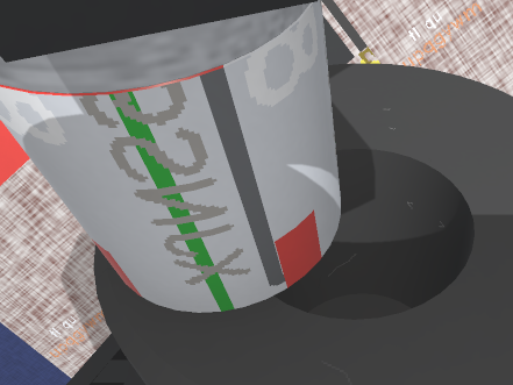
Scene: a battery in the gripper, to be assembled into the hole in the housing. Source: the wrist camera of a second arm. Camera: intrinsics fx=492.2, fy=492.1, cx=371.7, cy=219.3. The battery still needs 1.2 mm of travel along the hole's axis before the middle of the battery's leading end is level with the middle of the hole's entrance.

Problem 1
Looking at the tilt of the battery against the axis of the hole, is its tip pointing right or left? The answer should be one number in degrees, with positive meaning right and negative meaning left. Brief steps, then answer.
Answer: Tip at (228,213)
20 mm back along its center line: (171,60)
If it were straight, that would be at (180,49)
The difference has a component of 8.6 px left
At about 12.26 px/mm, that's 8.6 / 12.26 = 0.7 mm
Its tail end leans asin(0.7 / 20) = 2° that way, so its tip points right
So: 2
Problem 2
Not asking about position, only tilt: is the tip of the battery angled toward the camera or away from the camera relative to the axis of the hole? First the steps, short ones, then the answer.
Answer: Tip at (228,213)
20 mm back along its center line: (171,60)
If it were straight, that would be at (180,49)
The difference has a component of 9.6 px toward the camera
At about 5.53 px/mm, that's 9.6 / 5.53 = 1.7 mm
Its tail end leans asin(1.7 / 20) = 5° that way, so its tip points away from the camera
So: Away
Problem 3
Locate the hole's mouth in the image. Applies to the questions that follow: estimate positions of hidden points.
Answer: (357,220)
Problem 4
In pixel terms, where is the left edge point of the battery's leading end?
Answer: (111,234)
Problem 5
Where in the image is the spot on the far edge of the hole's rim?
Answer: (337,150)
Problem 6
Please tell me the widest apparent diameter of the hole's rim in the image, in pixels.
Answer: 235
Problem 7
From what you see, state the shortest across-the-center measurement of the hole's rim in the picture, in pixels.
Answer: 169
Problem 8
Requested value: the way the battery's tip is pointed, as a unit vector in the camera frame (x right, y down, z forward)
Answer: [0.01, 0.63, 0.78]
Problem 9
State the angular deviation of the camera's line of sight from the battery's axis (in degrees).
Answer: 43
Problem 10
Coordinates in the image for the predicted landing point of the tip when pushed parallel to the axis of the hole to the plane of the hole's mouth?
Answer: (230,221)
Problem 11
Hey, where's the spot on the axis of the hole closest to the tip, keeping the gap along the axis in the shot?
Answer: (356,212)
